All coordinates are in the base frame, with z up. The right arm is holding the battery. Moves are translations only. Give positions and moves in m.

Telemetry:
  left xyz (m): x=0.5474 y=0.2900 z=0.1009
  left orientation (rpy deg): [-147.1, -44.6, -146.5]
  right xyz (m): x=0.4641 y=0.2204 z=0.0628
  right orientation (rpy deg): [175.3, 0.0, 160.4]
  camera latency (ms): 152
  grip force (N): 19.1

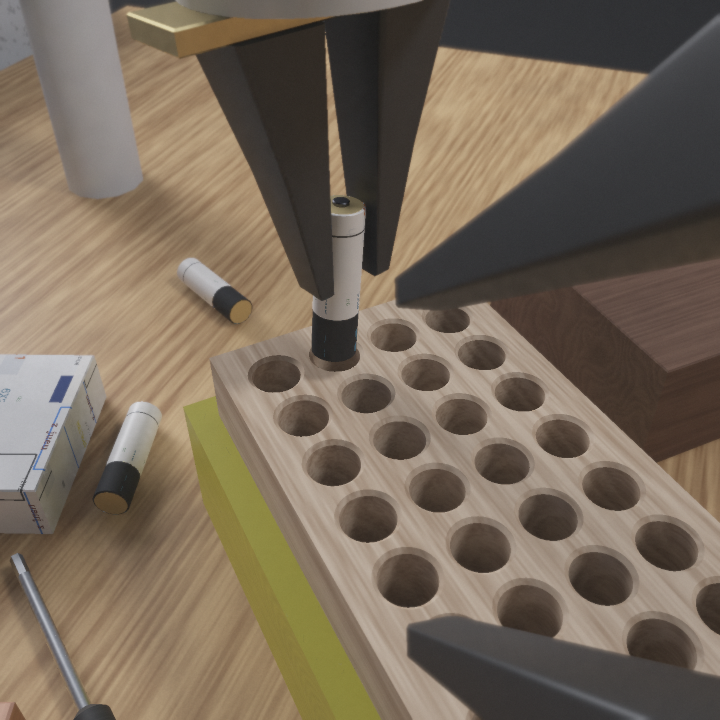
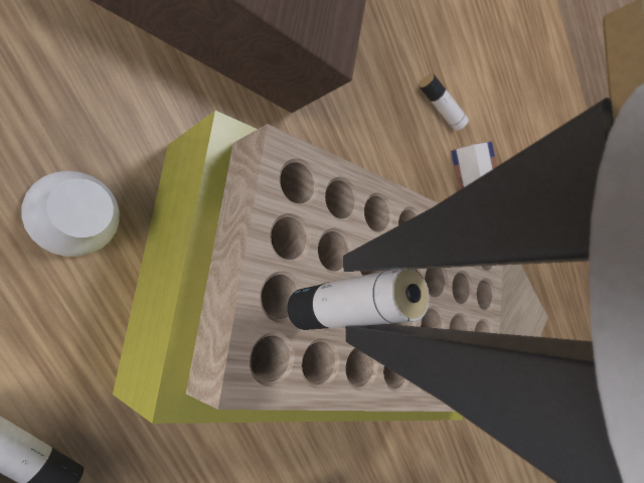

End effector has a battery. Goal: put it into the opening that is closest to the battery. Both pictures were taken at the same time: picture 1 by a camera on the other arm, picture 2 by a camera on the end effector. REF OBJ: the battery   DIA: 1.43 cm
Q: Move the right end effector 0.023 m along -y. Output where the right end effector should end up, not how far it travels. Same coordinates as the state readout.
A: x=0.4641 y=0.1974 z=0.0628
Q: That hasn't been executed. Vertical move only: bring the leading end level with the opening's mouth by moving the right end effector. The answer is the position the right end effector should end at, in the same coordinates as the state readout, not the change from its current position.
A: x=0.4641 y=0.2204 z=0.0560
